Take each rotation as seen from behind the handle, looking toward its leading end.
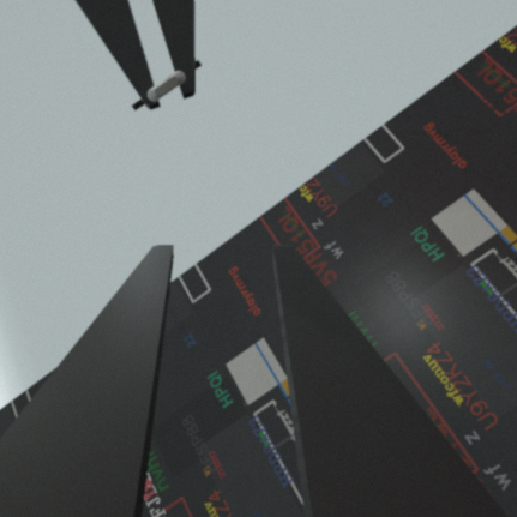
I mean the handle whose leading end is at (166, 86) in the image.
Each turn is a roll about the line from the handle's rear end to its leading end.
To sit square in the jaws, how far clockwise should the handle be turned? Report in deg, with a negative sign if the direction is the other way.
-16

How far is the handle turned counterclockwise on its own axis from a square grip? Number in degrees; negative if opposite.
-16
